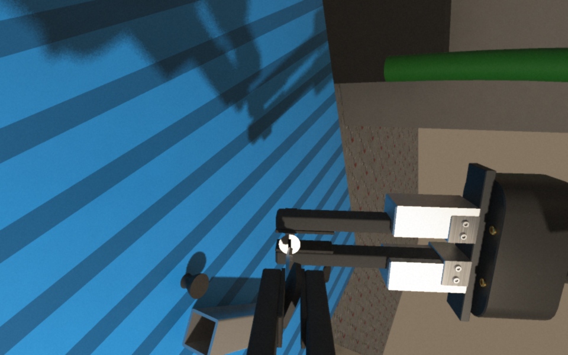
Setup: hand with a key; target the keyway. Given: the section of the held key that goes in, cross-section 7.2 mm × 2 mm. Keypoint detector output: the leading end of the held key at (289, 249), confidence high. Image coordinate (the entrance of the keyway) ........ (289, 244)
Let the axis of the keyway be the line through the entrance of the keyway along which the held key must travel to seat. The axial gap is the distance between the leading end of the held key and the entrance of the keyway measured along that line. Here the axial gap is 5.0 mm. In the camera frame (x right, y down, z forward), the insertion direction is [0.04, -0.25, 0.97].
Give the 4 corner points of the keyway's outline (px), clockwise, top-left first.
(287, 238), (291, 239), (291, 249), (287, 249)
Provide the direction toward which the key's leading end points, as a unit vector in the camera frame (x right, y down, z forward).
[0.01, -0.31, 0.95]
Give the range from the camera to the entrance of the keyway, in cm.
21.0 cm
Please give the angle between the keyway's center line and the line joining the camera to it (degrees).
26°
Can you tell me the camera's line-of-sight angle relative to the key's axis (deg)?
31°
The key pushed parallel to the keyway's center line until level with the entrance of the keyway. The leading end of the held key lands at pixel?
(289, 246)
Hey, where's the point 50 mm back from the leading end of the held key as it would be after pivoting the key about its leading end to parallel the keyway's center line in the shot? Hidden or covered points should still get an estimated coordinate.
(286, 300)
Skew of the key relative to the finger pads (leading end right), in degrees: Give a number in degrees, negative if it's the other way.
-2
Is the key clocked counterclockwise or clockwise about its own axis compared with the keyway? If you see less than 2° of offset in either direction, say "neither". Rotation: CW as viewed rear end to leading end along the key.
Clockwise
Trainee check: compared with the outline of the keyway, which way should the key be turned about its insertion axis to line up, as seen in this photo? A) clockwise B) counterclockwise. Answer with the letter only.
B
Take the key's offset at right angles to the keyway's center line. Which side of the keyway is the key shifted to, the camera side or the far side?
The far side, 1.3 mm.
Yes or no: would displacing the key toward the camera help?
Yes
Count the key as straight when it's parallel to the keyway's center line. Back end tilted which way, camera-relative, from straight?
Away from the camera.
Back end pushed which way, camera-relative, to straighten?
Toward the camera.
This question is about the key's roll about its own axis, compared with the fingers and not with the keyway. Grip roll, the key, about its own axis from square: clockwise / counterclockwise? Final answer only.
Clockwise
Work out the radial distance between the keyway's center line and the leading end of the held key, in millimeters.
1.3 mm
